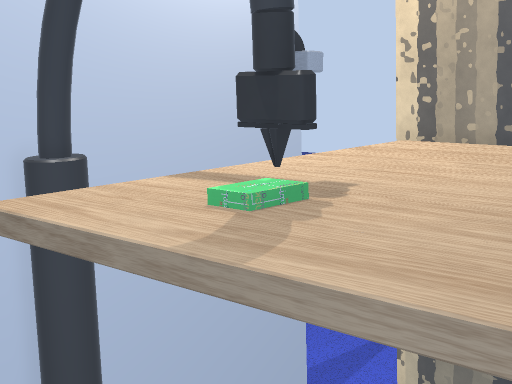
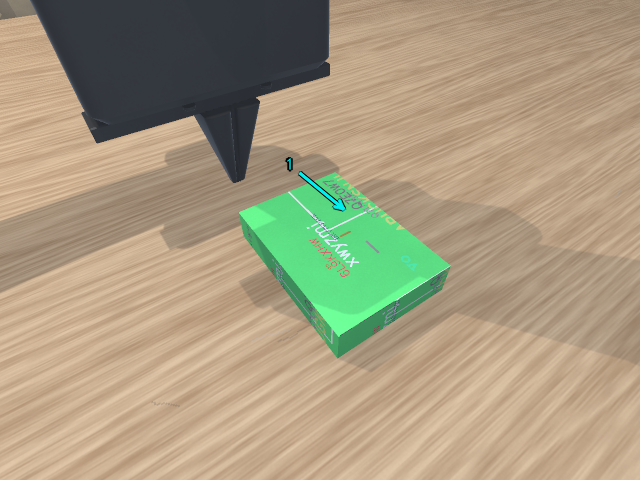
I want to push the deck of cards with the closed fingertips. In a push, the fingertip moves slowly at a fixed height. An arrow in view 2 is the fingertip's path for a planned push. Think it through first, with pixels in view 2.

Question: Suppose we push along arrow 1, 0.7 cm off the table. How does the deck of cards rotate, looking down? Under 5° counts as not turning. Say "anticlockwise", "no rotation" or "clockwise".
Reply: Center of mass: [336, 249]
Path: [300, 173] to [343, 208]
Looking along the push, its line passes 2.4 cm left of the center of mass.
Pushing on the left turns it clockwise.
Answer: clockwise
